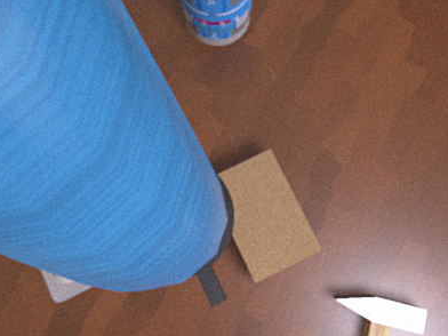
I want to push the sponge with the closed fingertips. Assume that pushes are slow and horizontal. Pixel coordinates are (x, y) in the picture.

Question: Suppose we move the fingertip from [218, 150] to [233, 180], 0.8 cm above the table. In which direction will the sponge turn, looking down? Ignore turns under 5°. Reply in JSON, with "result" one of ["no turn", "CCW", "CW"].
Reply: {"result": "no turn"}
